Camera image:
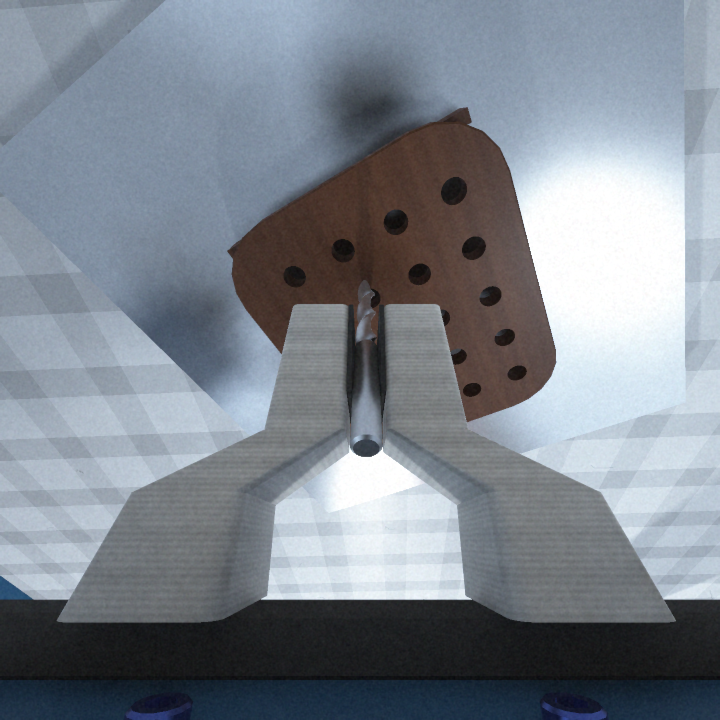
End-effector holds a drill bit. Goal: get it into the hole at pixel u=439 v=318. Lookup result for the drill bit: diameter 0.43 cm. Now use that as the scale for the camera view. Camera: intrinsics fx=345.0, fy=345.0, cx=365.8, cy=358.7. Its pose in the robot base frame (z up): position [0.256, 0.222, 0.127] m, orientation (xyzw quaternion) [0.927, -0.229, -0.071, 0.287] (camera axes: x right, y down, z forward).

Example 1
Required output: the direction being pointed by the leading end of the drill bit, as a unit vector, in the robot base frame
[-0.01, -0.01, -1.00]
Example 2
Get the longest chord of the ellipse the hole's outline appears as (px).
21 px
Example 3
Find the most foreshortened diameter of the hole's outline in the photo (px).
18 px
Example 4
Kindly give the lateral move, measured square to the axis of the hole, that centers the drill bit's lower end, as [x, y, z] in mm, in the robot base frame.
[13.6, -17.6, 0.0]
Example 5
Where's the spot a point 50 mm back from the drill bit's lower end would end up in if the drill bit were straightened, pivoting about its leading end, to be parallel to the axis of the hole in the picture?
(365, 427)
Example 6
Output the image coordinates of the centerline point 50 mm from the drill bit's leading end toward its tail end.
(366, 423)
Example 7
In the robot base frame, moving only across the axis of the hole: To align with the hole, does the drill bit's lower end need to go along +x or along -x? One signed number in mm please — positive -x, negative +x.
-13.6
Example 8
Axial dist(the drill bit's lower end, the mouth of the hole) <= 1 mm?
yes
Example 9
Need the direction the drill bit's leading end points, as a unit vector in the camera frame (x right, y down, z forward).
[0.00, -0.56, 0.83]
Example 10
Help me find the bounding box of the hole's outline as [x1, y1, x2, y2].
[429, 309, 450, 327]
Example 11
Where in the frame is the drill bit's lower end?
(366, 287)
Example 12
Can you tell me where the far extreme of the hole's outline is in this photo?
(441, 327)
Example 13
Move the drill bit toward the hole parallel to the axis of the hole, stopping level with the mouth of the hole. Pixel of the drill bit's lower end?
(366, 287)
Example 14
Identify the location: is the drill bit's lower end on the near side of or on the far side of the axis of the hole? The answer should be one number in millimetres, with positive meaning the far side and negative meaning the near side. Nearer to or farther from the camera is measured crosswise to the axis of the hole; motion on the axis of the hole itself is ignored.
-13.9
